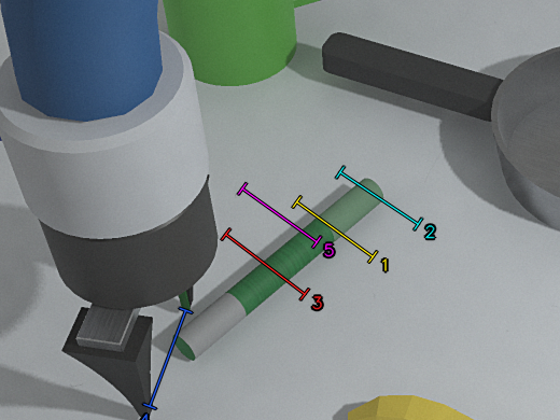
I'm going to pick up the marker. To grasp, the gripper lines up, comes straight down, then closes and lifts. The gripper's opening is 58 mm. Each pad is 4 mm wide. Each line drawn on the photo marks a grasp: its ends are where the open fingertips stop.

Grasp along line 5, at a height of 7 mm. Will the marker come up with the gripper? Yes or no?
No
